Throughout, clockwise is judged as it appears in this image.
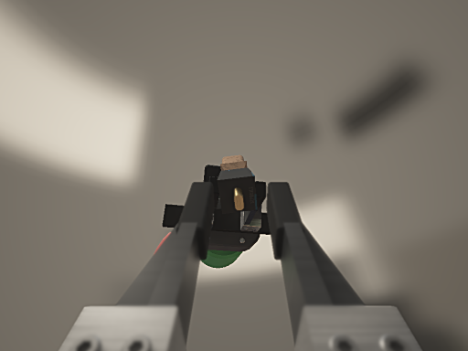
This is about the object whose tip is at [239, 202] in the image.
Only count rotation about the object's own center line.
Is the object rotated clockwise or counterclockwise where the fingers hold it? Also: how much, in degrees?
Counterclockwise, 14 degrees
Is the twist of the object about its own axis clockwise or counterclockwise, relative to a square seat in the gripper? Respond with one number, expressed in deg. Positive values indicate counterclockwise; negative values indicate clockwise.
14
